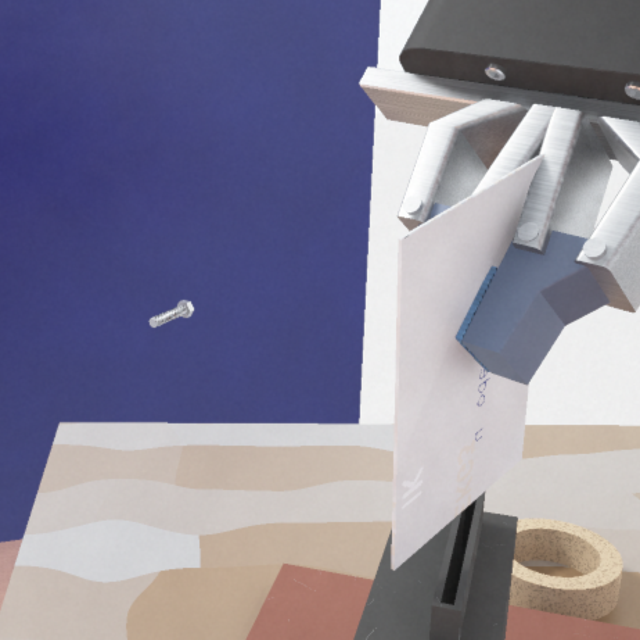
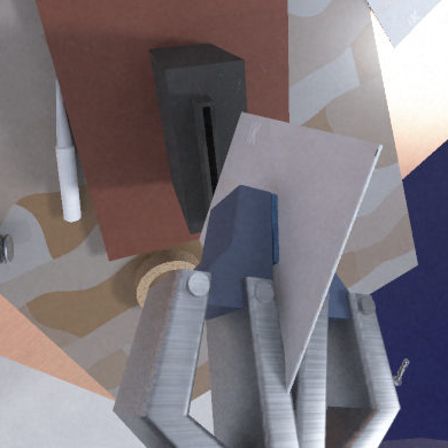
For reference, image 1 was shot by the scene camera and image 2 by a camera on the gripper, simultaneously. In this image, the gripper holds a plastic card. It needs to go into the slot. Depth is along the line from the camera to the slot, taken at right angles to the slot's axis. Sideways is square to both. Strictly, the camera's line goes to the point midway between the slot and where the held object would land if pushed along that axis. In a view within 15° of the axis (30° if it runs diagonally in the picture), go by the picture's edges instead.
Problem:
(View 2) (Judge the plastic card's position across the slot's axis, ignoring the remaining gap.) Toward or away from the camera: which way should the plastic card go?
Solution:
Away from the camera
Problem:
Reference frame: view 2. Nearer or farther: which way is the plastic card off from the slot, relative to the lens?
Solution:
Nearer
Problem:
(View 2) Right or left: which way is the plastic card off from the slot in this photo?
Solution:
It's off to the right.
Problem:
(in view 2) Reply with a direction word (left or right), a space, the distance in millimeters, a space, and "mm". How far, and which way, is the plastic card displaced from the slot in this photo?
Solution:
right 1 mm
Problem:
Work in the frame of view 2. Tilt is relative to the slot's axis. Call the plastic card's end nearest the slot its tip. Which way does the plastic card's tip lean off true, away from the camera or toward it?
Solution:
Away
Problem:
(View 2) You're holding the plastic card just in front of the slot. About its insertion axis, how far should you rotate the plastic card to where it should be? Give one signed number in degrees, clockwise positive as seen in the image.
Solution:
-27°
